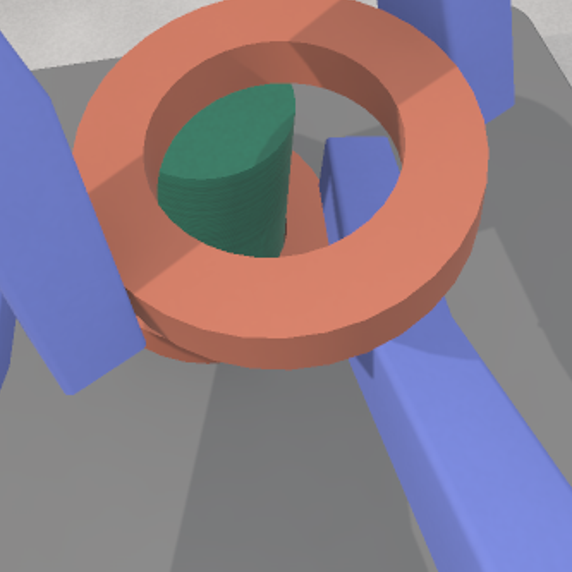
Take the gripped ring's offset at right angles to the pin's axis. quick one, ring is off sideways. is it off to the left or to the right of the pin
to the right

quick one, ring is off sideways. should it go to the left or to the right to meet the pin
to the left

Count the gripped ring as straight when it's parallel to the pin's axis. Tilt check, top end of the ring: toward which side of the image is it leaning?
Left

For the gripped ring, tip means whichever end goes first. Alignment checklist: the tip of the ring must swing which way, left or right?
left

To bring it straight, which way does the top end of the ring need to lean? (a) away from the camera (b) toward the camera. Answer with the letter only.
a

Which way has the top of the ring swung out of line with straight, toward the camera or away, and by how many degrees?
Toward the camera, 2°

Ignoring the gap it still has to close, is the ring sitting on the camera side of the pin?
Yes
